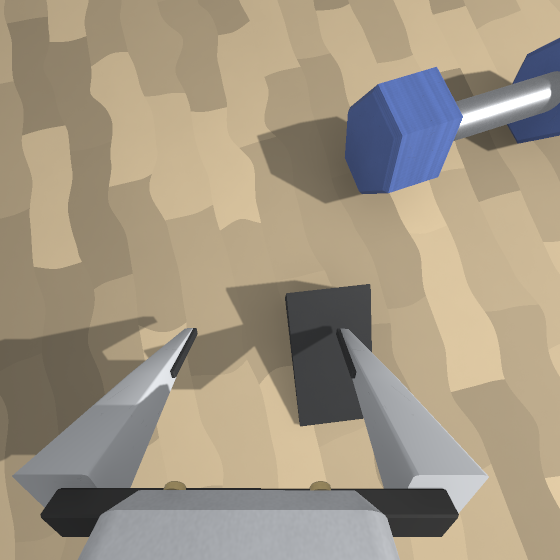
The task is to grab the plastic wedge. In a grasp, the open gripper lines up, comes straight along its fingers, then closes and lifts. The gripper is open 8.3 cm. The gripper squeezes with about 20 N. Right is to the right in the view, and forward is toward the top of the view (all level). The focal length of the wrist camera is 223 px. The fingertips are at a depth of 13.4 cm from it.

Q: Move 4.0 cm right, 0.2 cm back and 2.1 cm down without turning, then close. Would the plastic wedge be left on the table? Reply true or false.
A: false

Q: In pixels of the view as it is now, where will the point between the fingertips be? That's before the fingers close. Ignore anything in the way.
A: (325, 330)

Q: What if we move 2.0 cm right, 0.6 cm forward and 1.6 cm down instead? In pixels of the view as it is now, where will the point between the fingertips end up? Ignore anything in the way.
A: (297, 320)

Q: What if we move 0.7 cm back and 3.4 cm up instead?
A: (262, 351)
